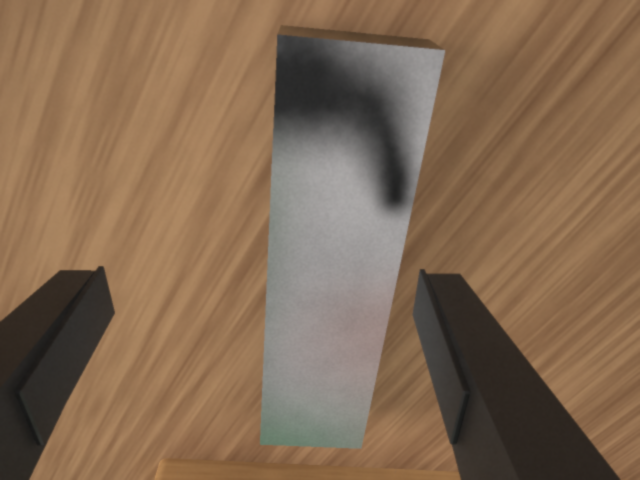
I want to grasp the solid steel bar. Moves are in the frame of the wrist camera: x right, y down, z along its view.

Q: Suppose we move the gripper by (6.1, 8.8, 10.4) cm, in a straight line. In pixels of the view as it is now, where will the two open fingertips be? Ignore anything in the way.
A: (357, 467) and (509, 467)

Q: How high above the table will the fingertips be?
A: -0.3 cm

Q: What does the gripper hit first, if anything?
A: The solid steel bar
